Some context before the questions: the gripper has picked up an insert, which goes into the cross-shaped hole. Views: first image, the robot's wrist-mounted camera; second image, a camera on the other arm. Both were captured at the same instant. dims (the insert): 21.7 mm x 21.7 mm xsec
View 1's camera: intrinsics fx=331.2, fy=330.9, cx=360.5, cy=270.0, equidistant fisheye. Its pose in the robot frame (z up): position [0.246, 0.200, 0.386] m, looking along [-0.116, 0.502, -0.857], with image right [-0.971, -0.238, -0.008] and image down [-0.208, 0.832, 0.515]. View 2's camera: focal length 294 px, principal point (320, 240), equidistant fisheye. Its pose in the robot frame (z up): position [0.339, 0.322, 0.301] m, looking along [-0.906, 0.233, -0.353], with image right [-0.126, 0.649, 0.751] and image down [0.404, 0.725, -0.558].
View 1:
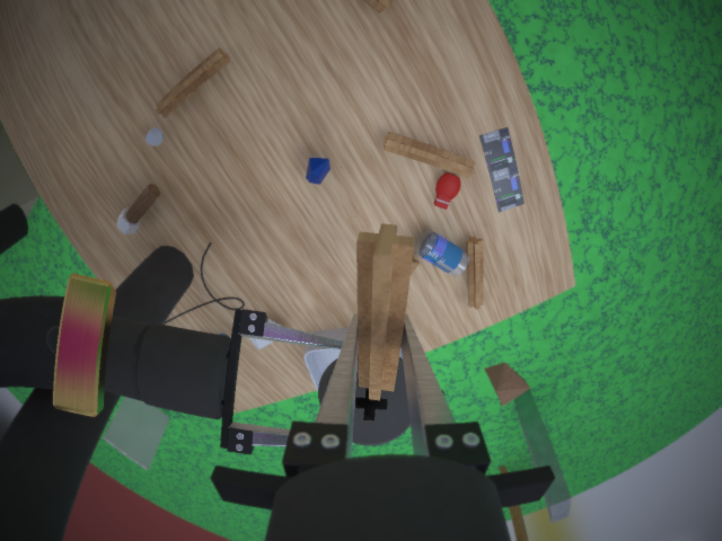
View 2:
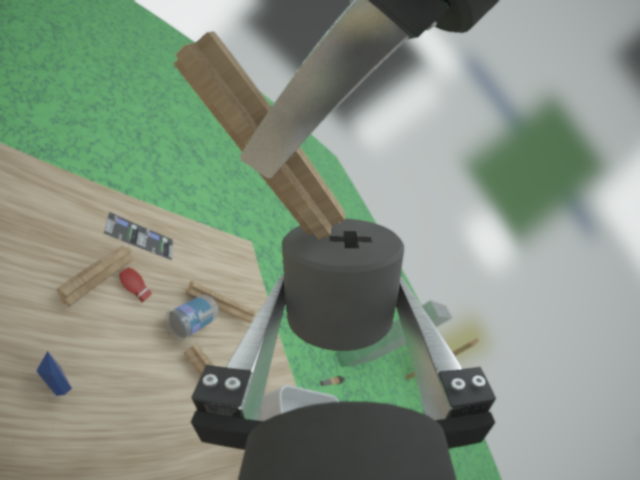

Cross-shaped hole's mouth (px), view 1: (370, 403)
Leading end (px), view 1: (376, 385)
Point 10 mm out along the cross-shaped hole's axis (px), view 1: (373, 405)
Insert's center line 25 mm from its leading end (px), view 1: (378, 362)
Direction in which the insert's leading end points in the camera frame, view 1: [0.00, 0.77, 0.64]
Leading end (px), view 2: (327, 224)
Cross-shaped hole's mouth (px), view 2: (350, 239)
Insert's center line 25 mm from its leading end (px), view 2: (299, 187)
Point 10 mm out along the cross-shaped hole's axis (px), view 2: (351, 221)
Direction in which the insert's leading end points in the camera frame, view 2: [0.53, 0.69, 0.49]
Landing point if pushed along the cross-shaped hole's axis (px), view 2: (326, 237)
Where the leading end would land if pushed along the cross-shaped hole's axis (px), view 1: (374, 384)
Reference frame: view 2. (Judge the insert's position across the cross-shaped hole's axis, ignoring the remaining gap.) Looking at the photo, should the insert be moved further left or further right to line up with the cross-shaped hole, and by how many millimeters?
Further right, 12.4 mm
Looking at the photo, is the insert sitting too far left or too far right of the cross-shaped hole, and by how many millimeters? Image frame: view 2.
Too far left, 12.4 mm
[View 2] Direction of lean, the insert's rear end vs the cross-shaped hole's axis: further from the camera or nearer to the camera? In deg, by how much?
14.1 deg nearer
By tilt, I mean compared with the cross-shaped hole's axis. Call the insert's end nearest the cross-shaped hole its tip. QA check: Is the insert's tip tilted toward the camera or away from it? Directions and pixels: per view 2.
The tip is tilted 14.1° away from the camera.
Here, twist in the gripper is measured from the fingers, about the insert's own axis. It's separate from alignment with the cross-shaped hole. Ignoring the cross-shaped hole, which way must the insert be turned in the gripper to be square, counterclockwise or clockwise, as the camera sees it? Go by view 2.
It must be turned counterclockwise in the gripper.
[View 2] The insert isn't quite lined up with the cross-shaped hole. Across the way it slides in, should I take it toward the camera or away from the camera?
toward
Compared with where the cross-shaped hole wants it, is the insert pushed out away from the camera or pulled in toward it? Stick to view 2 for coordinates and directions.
Pushed out
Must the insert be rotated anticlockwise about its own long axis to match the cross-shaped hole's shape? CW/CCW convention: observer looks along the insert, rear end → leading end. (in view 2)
Yes
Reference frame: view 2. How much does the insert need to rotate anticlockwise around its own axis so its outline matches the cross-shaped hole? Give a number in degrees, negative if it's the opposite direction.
+8.5
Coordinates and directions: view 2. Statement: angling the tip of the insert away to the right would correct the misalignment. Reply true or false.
false
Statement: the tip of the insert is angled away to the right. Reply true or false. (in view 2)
true
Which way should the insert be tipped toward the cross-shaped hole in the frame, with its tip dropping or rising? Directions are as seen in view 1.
rising
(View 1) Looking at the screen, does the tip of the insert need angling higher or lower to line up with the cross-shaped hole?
Higher
